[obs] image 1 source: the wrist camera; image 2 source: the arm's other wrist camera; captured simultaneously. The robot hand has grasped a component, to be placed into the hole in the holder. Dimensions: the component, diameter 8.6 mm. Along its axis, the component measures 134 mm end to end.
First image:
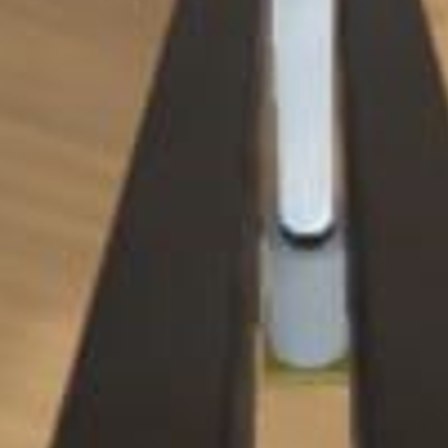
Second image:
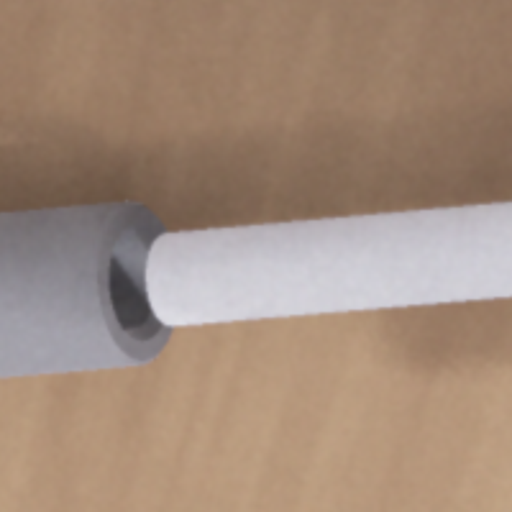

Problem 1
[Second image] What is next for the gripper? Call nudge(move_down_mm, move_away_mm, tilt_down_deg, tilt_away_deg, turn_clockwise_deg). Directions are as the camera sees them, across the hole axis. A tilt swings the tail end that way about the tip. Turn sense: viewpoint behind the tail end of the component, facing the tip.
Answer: nudge(0.0, -0.1, 0, 0, 0)
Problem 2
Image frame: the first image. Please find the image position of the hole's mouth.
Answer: (306, 223)
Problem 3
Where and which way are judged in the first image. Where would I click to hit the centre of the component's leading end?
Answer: (306, 211)
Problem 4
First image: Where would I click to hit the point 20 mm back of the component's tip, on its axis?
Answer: (305, 128)
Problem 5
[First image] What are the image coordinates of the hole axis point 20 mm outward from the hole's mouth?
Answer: (305, 141)
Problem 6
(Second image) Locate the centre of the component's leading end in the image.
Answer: (170, 279)
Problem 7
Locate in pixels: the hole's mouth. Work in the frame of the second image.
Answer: (140, 282)
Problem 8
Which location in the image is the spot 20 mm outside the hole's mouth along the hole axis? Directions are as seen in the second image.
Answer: (352, 263)
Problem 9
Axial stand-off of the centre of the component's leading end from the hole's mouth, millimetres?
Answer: 3 mm
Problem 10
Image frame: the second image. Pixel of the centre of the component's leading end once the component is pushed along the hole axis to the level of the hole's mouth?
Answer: (141, 282)
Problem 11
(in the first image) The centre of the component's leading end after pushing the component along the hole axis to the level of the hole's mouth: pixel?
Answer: (306, 222)
